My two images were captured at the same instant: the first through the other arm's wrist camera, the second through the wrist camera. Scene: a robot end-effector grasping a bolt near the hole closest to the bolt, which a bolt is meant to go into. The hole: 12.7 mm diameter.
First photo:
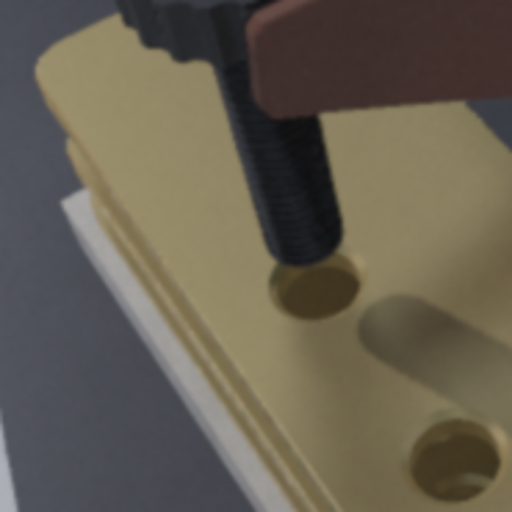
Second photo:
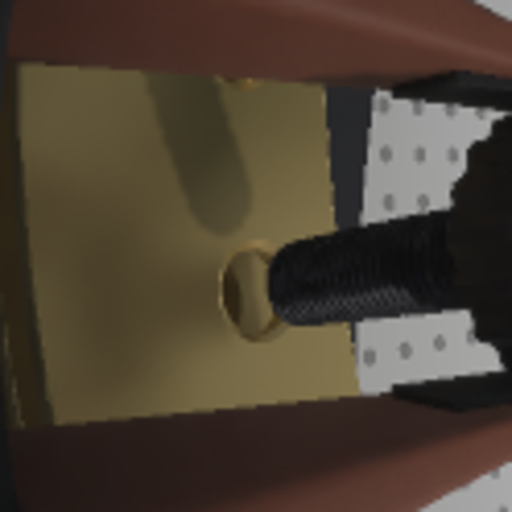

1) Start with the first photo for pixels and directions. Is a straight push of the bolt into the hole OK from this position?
Yes. It's lined up and straight, so slide it straight in.
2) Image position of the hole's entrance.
(317, 280)
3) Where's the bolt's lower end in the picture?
(304, 236)
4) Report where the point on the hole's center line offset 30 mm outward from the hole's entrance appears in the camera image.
(285, 156)
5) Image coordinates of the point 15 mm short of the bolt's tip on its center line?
(288, 172)
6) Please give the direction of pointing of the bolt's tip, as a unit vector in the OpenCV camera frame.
[0.02, 0.67, 0.74]
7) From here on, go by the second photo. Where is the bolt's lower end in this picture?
(297, 284)
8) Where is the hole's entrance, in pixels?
(259, 291)
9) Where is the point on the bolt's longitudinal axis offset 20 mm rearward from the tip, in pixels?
(374, 271)
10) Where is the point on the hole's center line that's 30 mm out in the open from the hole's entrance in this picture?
(366, 272)
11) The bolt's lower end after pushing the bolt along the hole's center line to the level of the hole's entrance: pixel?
(260, 291)
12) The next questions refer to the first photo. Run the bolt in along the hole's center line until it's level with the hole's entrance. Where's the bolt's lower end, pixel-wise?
(316, 281)
